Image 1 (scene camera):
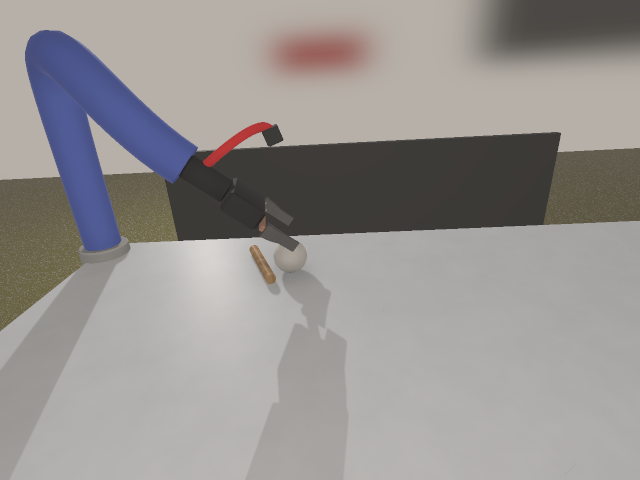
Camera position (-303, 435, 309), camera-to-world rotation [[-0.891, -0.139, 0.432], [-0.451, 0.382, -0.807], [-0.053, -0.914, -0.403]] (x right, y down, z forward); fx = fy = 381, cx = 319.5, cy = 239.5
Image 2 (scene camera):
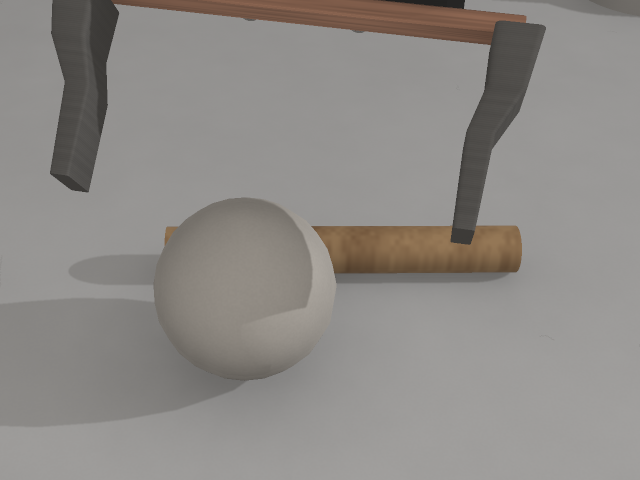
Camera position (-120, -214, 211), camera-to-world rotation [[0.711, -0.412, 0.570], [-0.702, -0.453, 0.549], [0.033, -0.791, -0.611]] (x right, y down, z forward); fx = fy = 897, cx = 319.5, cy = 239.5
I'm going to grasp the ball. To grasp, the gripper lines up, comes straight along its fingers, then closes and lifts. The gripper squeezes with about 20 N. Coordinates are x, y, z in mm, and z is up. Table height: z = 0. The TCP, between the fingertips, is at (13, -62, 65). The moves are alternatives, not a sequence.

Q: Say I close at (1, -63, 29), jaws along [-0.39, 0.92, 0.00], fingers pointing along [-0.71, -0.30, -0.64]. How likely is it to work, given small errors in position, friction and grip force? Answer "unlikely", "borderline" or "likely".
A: likely

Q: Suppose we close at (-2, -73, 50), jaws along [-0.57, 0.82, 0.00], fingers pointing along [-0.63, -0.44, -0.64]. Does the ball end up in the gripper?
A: No

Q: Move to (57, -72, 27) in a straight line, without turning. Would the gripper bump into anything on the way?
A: Yes.

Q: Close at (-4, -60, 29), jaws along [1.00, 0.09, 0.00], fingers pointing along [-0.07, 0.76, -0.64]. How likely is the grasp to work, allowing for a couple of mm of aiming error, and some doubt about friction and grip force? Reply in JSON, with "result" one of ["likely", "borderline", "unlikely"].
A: {"result": "borderline"}

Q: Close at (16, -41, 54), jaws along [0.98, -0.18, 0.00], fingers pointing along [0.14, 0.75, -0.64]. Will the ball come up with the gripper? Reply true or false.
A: false

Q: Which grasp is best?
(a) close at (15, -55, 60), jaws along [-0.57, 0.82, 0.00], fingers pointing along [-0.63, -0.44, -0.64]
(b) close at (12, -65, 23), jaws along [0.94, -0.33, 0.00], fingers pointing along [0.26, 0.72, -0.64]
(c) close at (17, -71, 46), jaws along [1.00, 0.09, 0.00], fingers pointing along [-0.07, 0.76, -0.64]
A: (b)

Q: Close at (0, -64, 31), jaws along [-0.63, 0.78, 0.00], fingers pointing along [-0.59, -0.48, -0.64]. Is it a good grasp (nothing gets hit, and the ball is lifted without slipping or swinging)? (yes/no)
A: yes

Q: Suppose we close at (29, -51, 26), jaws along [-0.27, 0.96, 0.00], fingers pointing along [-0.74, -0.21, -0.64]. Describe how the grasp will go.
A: It's held firmly, and lifts cleanly.
